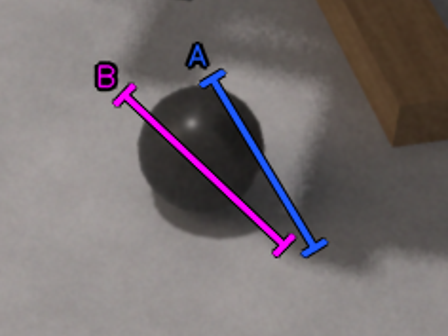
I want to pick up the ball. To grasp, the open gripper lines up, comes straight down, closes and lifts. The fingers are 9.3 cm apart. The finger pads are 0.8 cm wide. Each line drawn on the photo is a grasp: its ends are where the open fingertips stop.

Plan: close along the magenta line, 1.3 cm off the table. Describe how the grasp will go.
It's held firmly, and lifts cleanly.
